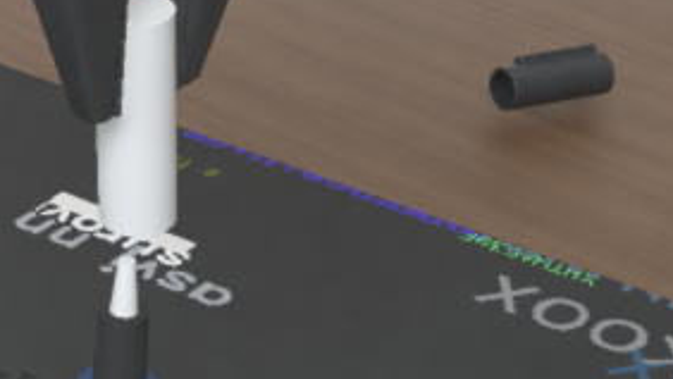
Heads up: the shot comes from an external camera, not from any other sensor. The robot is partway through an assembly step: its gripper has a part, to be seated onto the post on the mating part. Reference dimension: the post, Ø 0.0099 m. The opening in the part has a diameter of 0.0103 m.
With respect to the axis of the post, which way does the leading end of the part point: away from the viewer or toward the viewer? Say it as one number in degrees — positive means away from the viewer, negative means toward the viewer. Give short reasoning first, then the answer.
If it were straight, the part would be seen about 62° from end-on
It's seen about 57° from end-on
Its rear end leans 62 - 57 = 5° toward the viewer, so its leading end points away from the viewer
Final answer: 5
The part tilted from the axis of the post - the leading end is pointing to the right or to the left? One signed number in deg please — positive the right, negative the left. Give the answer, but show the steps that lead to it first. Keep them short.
Leading end at (137, 217)
30 mm back along its center line: (135, 66)
If it were straight, that would be at (148, 59)
The difference has a component of 12.9 px to the left
At about 6.04 px/mm, that's 12.9 / 6.04 = 2.1 mm
Its rear end leans asin(2.1 / 30) = 4° that way, so its leading end points to the right
Final answer: 4
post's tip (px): (127, 260)
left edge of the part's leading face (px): (99, 216)
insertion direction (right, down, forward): [-0.01, 0.92, 0.39]
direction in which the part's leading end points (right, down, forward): [0.08, 0.88, 0.46]
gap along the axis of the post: 8.9 mm
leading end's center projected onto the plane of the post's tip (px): (134, 261)
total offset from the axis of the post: 1.4 mm
